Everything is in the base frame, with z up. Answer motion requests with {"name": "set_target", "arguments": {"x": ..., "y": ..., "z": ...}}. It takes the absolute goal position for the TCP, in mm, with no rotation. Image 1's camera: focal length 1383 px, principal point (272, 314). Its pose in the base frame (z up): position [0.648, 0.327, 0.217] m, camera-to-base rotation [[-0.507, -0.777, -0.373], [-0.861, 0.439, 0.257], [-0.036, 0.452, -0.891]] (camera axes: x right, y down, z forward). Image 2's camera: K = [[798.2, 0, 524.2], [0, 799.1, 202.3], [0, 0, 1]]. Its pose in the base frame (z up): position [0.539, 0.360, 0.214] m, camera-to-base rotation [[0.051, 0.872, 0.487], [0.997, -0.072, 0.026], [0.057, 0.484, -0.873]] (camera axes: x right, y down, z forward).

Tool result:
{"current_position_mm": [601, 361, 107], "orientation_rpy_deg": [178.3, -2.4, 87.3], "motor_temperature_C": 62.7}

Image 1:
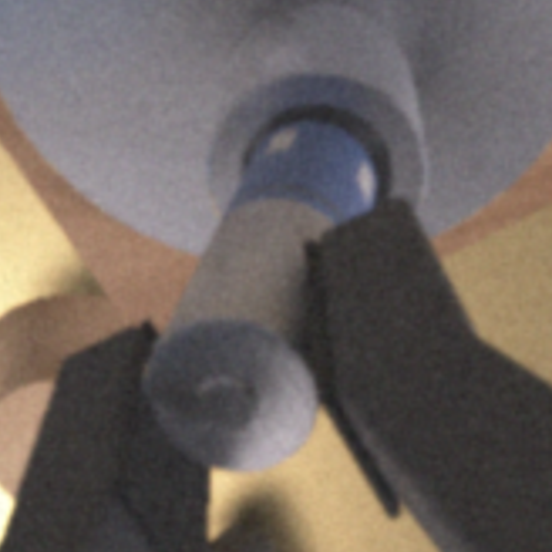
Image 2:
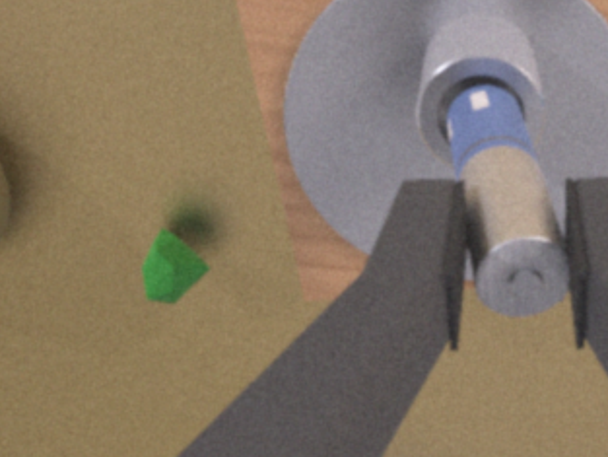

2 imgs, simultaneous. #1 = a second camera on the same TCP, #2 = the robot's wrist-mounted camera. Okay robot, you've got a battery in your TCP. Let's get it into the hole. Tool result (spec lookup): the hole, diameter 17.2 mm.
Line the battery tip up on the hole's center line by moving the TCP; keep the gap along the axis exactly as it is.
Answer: {"name": "set_target", "arguments": {"x": 601, "y": 360, "z": 107}}

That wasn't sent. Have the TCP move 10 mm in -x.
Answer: {"name": "set_target", "arguments": {"x": 591, "y": 361, "z": 107}}
